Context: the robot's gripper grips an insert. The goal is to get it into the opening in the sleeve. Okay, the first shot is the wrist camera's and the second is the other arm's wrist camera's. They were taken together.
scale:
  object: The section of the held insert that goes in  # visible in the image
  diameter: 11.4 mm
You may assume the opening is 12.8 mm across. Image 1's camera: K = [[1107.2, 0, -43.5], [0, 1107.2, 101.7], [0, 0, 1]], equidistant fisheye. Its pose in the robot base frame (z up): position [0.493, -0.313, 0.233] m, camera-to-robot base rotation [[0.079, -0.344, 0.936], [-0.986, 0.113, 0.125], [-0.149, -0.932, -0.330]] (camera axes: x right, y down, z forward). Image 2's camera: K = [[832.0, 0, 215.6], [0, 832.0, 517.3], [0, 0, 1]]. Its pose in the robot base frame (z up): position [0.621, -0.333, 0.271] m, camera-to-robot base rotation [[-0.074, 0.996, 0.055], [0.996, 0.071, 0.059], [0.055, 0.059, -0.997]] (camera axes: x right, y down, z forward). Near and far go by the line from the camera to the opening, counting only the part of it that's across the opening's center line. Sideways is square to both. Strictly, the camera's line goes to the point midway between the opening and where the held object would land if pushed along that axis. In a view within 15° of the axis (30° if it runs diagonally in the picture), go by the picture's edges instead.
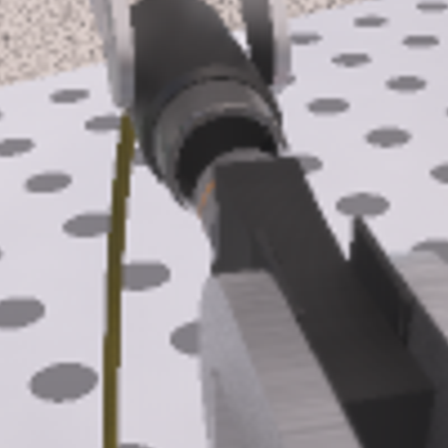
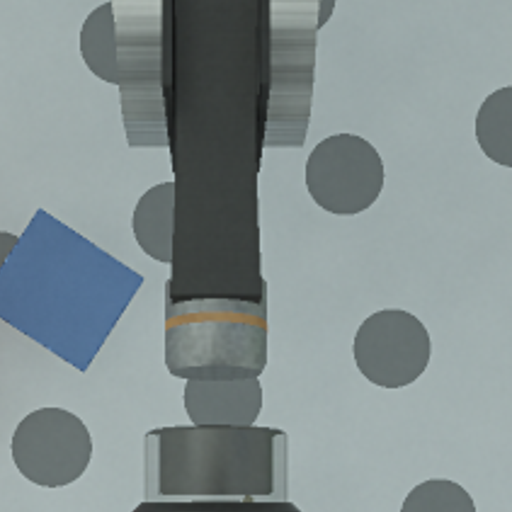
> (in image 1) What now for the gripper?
It's lined up and straight, so slide it straight in.
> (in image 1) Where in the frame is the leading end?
(239, 188)
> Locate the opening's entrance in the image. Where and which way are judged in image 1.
(227, 164)
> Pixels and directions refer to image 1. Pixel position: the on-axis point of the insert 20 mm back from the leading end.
(283, 278)
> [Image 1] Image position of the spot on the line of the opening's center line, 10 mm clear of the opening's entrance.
(246, 202)
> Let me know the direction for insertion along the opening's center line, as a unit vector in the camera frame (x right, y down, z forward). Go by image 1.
[0.00, -0.39, 0.92]
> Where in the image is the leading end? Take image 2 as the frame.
(216, 373)
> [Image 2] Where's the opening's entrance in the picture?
(216, 432)
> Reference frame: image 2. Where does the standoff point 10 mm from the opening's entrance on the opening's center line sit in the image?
(216, 342)
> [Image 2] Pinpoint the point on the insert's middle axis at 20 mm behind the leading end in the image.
(216, 194)
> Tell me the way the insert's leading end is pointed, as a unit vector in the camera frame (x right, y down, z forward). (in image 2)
[0.00, 1.00, 0.00]
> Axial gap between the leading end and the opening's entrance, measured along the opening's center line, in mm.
6.6 mm
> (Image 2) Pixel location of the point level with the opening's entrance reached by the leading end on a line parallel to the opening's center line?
(216, 432)
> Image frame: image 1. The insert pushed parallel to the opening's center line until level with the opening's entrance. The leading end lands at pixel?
(227, 164)
